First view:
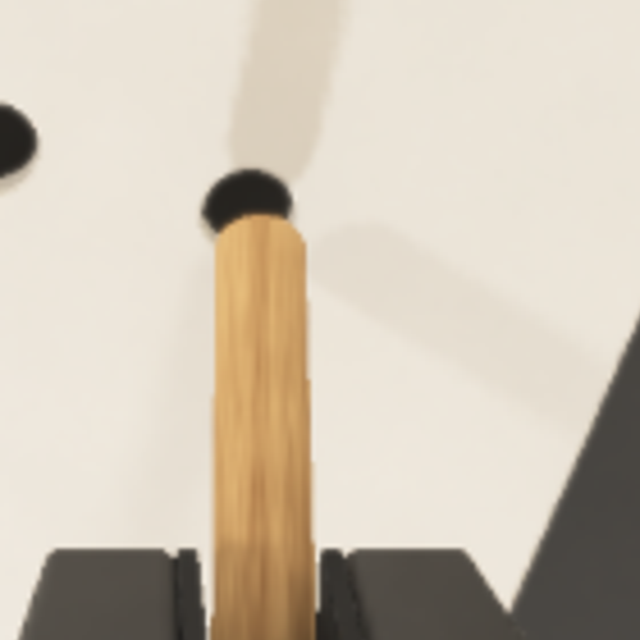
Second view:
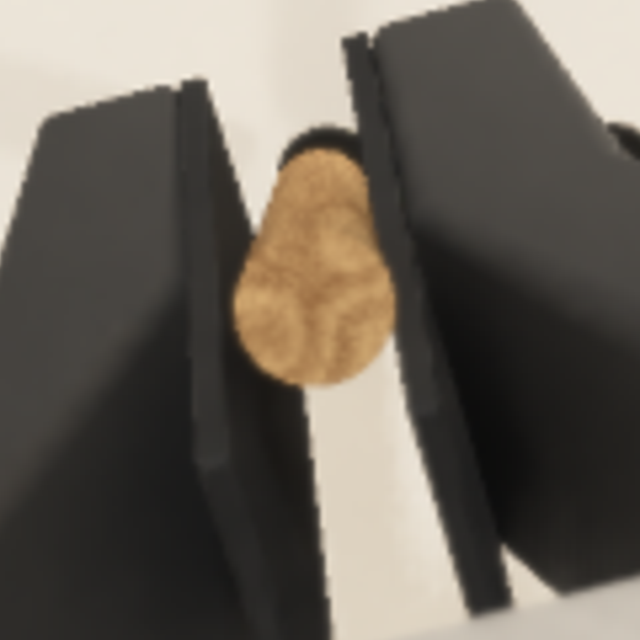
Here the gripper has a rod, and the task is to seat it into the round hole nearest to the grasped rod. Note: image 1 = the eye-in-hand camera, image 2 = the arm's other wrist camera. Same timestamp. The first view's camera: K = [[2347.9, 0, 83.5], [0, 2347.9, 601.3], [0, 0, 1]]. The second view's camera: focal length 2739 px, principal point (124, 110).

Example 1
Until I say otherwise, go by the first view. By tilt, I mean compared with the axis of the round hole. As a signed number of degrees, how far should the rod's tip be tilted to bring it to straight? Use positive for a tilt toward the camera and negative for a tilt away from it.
-16°
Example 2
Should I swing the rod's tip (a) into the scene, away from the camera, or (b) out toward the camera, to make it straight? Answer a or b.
a
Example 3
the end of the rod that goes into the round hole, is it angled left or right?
right
